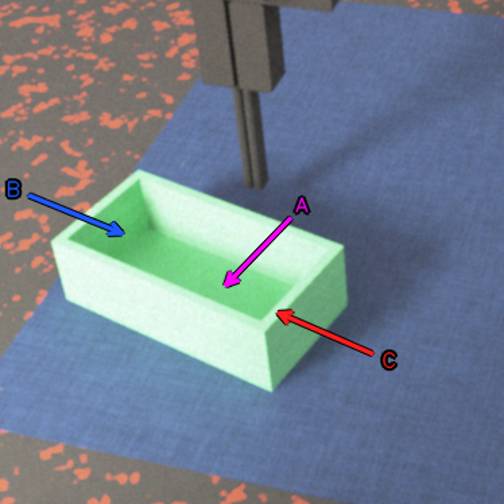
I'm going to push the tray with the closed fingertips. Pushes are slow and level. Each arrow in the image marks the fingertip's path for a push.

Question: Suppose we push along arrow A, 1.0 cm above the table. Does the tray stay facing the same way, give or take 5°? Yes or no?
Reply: No
